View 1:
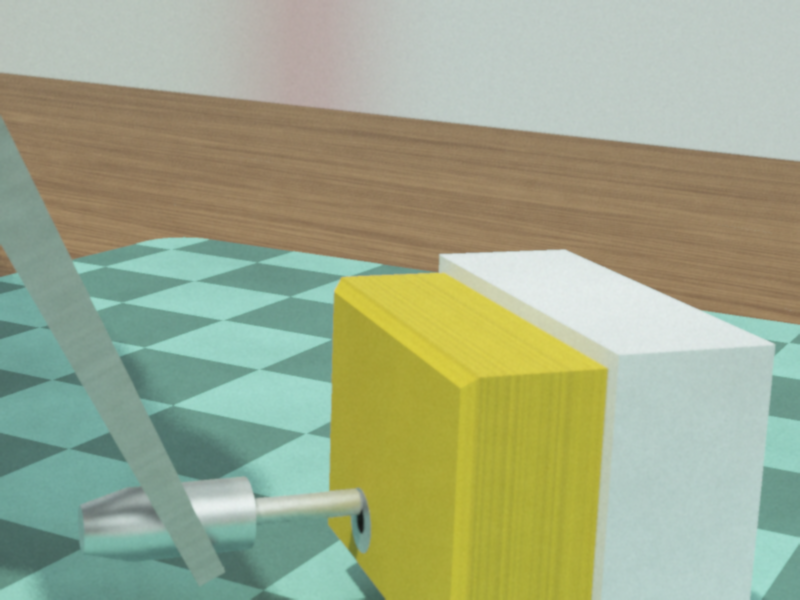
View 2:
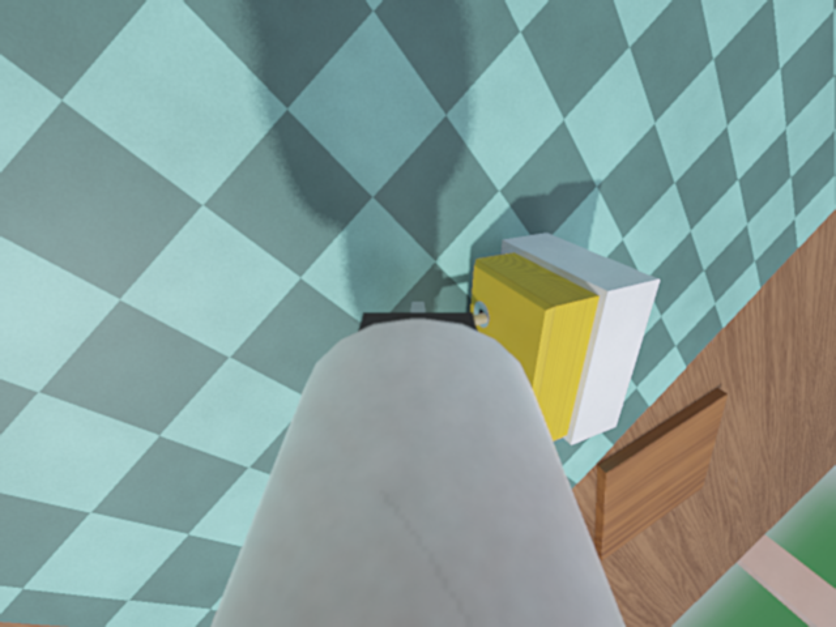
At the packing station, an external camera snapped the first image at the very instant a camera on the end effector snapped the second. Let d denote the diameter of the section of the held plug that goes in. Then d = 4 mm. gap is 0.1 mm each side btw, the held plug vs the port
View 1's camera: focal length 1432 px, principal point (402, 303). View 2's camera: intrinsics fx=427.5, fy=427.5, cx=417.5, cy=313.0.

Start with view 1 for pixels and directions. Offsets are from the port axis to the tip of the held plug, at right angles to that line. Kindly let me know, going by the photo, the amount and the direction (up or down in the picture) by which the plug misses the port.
Up, 2.9 mm

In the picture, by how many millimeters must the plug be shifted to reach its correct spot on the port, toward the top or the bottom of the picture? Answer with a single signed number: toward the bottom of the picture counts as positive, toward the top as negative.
+2.9 mm

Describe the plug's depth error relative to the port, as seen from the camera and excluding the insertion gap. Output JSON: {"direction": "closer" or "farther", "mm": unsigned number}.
{"direction": "closer", "mm": 1.1}

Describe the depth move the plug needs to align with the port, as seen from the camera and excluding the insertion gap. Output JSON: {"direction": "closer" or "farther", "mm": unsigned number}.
{"direction": "farther", "mm": 1.1}

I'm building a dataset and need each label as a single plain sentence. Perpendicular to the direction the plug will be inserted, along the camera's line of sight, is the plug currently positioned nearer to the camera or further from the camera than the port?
It is positioned nearer to the camera.
